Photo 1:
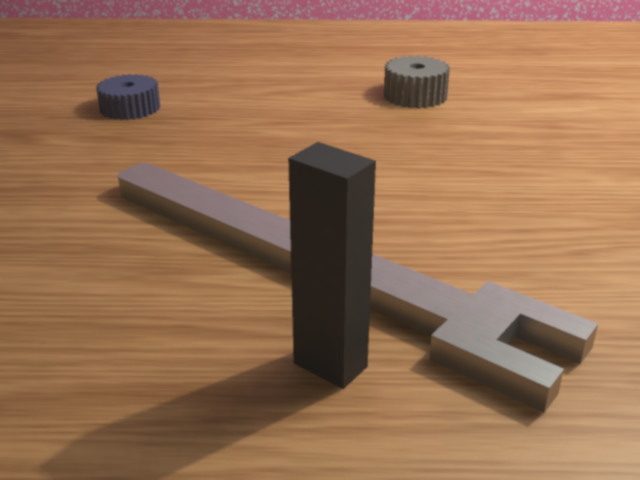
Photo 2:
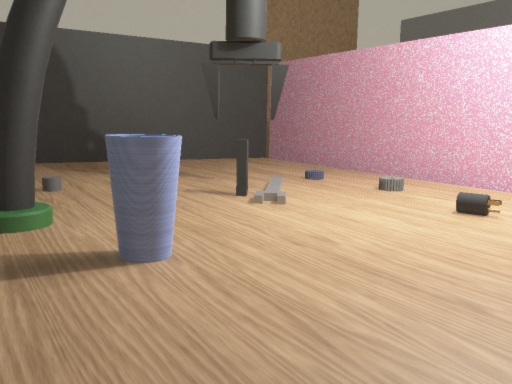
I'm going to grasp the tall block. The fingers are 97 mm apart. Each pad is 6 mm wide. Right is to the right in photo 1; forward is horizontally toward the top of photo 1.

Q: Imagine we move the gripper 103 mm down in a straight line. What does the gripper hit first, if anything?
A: Nothing
